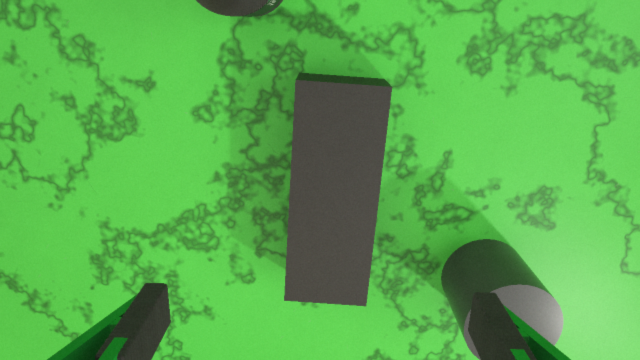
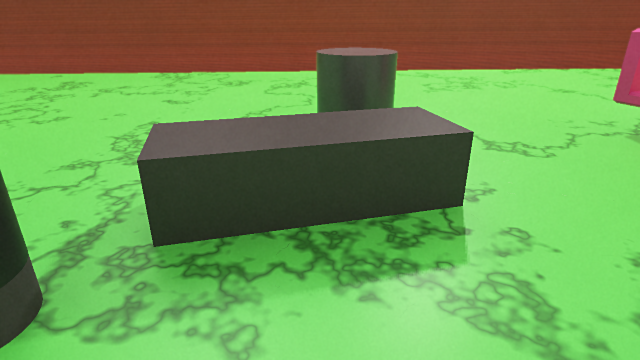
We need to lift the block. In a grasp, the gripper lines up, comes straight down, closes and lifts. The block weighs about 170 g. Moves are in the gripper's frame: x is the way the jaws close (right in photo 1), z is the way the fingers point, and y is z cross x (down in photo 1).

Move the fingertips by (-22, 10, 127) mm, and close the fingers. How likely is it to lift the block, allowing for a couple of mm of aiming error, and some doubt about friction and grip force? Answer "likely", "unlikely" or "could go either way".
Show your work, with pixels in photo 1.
Open fingertips: (203, 191) and (366, 195)
Their height above the table: 10 mm
Way in: a finger hits the block at (376, 222).
Answer: unlikely

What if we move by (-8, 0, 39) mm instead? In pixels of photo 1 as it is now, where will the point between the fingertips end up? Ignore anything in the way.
(299, 249)

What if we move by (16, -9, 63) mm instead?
(359, 206)

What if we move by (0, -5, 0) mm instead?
(319, 294)

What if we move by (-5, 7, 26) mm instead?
(307, 282)

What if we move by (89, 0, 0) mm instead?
(604, 315)
